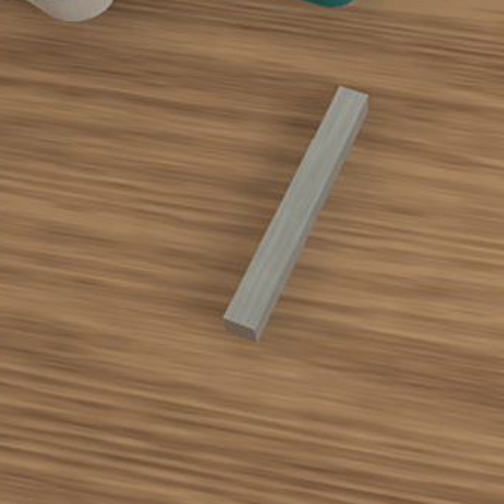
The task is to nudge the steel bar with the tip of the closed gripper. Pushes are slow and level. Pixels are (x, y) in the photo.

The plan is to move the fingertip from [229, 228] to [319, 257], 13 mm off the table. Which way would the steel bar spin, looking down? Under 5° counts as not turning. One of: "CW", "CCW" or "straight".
CCW
